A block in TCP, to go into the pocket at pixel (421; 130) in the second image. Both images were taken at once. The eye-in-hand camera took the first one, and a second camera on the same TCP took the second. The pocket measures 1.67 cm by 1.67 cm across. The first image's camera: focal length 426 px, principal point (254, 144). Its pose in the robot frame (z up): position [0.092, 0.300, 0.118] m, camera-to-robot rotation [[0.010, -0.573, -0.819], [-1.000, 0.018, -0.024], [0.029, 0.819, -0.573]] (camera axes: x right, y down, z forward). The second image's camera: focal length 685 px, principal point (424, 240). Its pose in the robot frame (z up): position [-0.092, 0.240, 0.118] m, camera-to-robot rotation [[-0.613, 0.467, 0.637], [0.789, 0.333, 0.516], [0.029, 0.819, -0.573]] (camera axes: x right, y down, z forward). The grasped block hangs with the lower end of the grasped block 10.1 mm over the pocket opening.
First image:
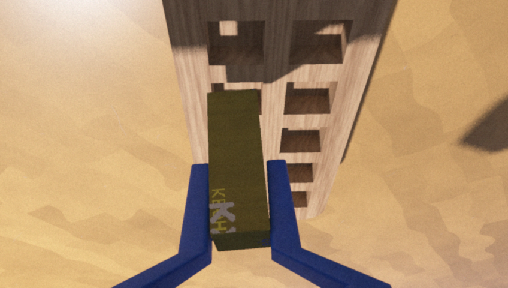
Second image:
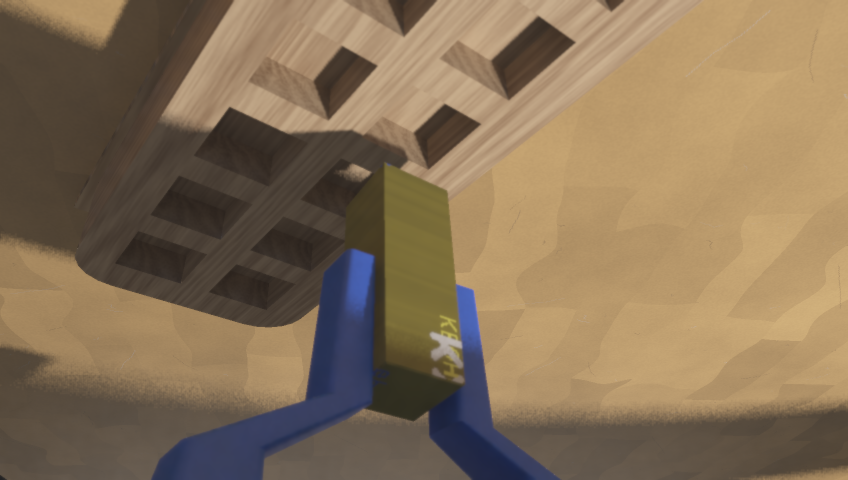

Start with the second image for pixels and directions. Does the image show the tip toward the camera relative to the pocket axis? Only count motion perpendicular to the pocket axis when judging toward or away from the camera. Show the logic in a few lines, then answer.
The second image: tip at (396, 198), pocket at (421, 130)
The first image: tip at (233, 104), pocket at (237, 99)
Let g be the gap along the axis, d the offset away from the second image's camera, and s the offset to the right in the second image
s ≈ -5.1 mm
In the second image it looks 12.9 mm out along the axis: 0.72 g + 0.69 d + 0.02 s = 12.9
In the first image it looks 1.4 mm out along the axis: 0.76 g - 0.51 d + 0.41 s = 1.4
Solving: g = 10.1 mm, d = 8.3 mm
Answer: no
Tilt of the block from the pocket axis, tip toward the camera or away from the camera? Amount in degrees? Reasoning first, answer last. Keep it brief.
Tip at (396, 198)
30 mm back along its center line: (399, 326)
If it were straight, that would be at (397, 335)
The difference has a component of 7.7 px toward the camera
At about 2.74 px/mm, that's 7.7 / 2.74 = 2.8 mm
Its back end leans asin(2.8 / 30) = 5° that way, so its tip points away from the camera
Answer: 5 deg away
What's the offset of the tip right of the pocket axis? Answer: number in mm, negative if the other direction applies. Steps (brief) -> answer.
Tip at (396, 198), pocket at (421, 130)
Gap along the axis ≈ 10.1 mm
Pushed straight in, it lands at (396, 159)
Its miss has a component of 25.7 px left
Scale that way ≈ 5.0 px/mm
Offset = 25.7 / 5.0 = 5.1 mm
Answer: -5.1
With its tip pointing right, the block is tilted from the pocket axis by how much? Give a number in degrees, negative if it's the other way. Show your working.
Tip at (396, 198)
30 mm back along its center line: (399, 326)
If it were straight, that would be at (397, 335)
The difference has a component of 2.5 px right
At about 5.89 px/mm, that's 2.5 / 5.89 = 0.4 mm
Its back end leans asin(0.4 / 30) = 1° that way, so its tip points left
Answer: -1
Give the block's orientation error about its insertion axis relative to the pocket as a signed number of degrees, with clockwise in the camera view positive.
-4°
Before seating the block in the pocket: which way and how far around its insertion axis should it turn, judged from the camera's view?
clockwise 4°
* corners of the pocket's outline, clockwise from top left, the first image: (210, 83), (263, 82), (261, 115), (214, 115)
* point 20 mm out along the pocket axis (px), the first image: (237, 149)
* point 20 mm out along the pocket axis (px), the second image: (424, 212)
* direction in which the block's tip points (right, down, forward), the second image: [-0.04, -0.76, 0.65]
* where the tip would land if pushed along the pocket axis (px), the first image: (233, 79)
